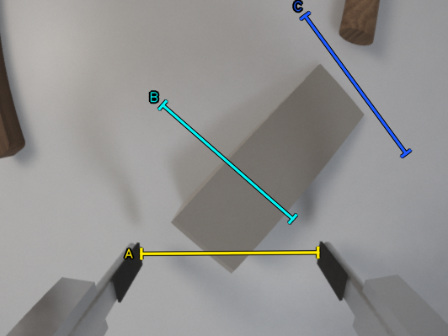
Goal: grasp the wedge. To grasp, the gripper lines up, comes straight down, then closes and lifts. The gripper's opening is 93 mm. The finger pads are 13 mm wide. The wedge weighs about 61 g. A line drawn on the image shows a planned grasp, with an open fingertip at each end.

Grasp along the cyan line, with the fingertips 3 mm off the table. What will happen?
It's held firmly, and lifts cleanly.
